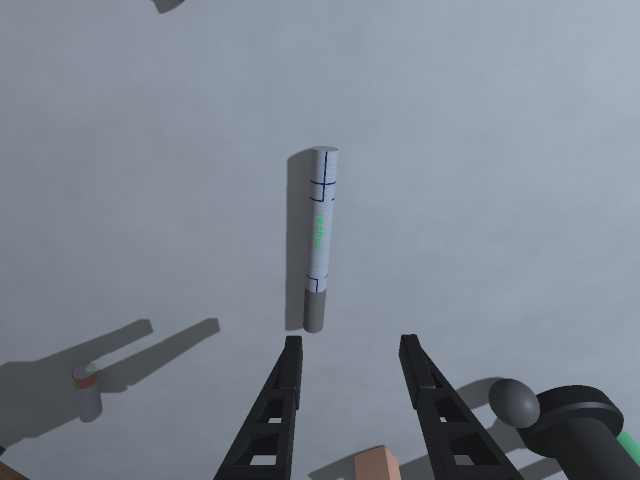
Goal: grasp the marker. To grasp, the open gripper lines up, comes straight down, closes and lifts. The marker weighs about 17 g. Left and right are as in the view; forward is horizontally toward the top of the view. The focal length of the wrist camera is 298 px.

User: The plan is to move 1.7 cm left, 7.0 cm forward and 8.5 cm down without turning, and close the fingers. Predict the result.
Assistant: It's held firmly, and lifts cleanly.

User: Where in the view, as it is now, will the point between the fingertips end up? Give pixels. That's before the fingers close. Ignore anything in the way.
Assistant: (316, 150)
